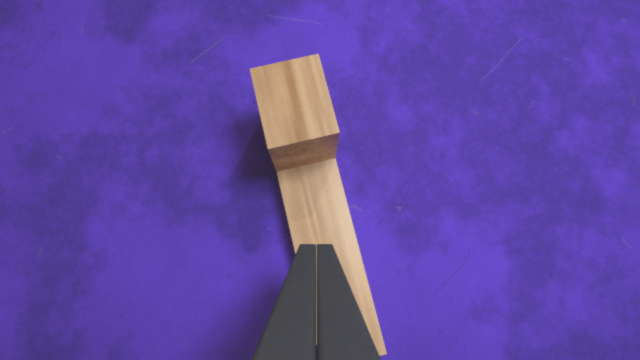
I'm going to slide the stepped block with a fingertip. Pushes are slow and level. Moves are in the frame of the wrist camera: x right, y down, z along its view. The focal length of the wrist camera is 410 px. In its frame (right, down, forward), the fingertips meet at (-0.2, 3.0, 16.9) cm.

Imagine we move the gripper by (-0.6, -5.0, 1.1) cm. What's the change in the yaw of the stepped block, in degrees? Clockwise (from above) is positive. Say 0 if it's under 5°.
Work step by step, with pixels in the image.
The push goes from (316, 253) to (301, 135).
In the image, it goes mostly up.
The center of mass is at (308, 173). Projected to the push's height, it's at (307, 158).
The push's line passes through the center of mass.
Pushing up, through the center of mass, slides it with almost no turn.
Answer: 0
